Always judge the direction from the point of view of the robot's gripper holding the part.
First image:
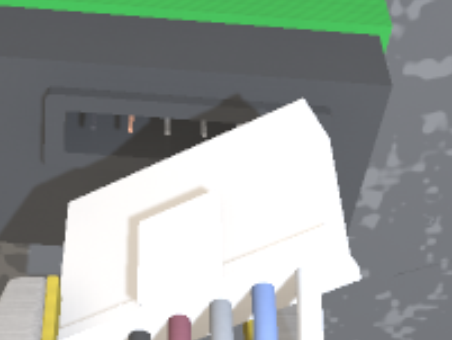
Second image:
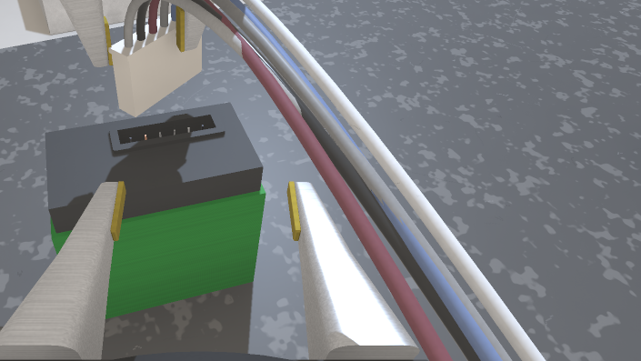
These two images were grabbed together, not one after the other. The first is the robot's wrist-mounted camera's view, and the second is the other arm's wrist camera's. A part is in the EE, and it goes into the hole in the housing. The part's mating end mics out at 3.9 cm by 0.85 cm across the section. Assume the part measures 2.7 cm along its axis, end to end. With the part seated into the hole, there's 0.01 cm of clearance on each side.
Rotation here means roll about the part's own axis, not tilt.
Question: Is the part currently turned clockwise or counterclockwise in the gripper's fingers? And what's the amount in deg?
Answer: Counterclockwise, 30.9°
